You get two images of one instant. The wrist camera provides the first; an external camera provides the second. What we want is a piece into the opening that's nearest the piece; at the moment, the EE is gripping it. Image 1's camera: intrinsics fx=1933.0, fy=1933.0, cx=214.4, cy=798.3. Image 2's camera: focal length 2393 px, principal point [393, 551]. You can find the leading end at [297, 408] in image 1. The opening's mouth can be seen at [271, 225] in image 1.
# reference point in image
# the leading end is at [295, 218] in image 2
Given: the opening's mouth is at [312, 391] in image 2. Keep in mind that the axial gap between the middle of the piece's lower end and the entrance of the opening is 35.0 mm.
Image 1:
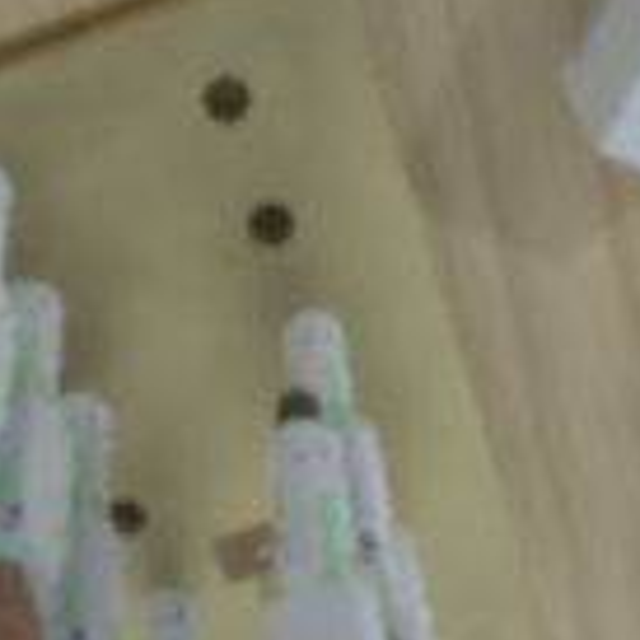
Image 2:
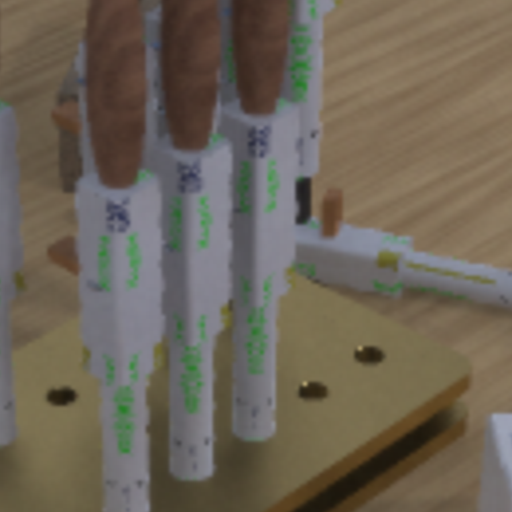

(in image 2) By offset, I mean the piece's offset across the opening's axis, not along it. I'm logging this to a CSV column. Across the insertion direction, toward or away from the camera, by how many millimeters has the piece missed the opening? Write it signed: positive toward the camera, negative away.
3.3
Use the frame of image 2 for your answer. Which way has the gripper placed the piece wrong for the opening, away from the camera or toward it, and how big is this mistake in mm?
Toward the camera, 3.3 mm.
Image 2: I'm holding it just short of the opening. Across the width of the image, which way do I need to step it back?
To the right.
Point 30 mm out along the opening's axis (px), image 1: [286, 342]
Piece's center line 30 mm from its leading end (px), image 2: [299, 42]
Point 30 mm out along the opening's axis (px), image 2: [318, 235]
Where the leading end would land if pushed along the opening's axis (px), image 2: [290, 401]
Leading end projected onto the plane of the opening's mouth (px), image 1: [279, 265]
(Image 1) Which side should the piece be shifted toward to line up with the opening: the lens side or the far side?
the lens side
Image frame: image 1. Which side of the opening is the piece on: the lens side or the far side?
the far side
